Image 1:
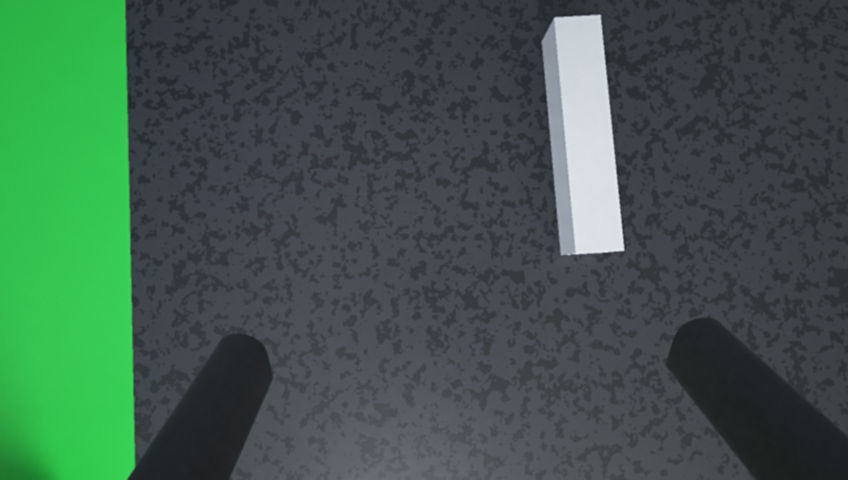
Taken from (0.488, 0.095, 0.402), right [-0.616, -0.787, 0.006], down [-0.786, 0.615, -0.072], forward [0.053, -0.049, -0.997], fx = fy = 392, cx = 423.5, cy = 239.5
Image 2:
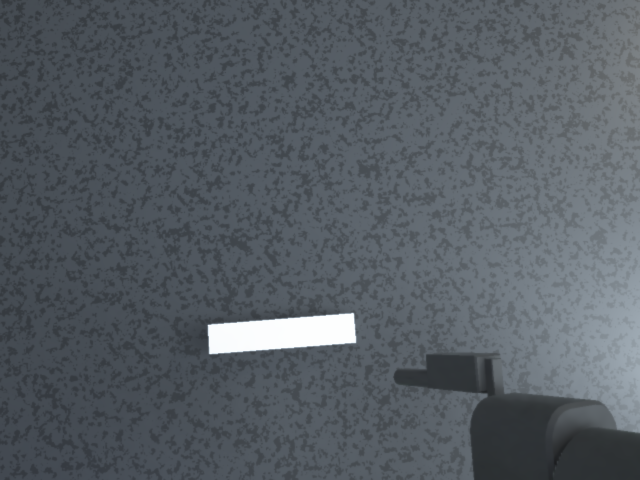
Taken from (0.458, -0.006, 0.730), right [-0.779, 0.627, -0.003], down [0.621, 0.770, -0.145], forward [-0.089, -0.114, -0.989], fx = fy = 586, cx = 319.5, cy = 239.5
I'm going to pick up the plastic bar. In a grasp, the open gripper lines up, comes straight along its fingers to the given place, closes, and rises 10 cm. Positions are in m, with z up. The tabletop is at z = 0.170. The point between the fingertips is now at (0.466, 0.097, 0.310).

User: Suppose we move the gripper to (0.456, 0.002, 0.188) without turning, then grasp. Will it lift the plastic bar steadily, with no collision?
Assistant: Yes
